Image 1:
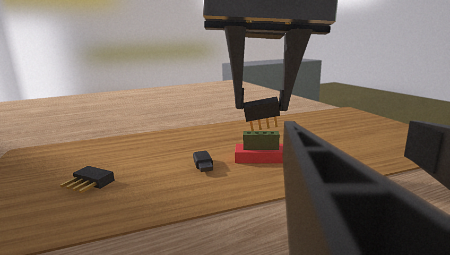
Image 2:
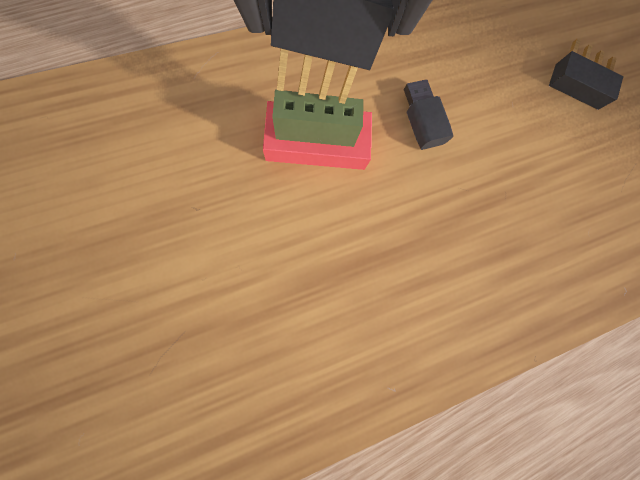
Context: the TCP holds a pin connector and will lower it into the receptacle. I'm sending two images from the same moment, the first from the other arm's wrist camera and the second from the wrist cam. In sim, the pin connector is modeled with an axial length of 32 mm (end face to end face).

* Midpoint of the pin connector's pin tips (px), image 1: (264, 128)
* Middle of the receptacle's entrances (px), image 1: (261, 132)
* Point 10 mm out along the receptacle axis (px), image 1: (261, 123)
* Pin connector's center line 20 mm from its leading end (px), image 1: (261, 112)
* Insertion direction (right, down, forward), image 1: [0.03, 0.95, 0.30]
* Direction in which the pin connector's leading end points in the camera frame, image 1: [0.20, 0.79, 0.58]
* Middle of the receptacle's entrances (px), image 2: (319, 108)
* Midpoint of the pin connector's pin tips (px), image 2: (311, 95)
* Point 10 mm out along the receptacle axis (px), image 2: (321, 89)
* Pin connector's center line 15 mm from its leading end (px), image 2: (321, 51)
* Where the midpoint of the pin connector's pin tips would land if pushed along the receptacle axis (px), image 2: (311, 104)
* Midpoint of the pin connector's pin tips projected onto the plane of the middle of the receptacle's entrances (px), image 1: (264, 133)

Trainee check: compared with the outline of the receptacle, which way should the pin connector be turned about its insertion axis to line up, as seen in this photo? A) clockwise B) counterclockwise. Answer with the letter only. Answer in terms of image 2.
A

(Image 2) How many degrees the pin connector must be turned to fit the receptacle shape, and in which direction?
3.5° clockwise

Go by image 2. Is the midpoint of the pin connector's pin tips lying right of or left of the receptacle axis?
Left

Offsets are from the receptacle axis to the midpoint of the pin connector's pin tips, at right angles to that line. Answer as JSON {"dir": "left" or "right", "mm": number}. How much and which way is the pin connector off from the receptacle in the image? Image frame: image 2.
{"dir": "left", "mm": 3}

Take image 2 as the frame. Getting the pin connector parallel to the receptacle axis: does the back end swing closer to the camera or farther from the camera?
Closer

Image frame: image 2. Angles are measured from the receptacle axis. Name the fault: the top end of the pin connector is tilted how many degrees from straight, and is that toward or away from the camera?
19.4 degrees away from the camera

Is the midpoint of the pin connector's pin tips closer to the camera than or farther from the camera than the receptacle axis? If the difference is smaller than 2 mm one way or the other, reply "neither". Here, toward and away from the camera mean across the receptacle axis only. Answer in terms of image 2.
neither

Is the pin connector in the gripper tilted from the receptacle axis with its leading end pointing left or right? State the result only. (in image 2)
Left

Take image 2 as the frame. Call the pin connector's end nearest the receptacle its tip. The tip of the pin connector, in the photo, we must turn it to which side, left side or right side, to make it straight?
right

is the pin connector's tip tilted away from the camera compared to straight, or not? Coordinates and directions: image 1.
yes

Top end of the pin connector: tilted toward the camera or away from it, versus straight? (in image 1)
Toward
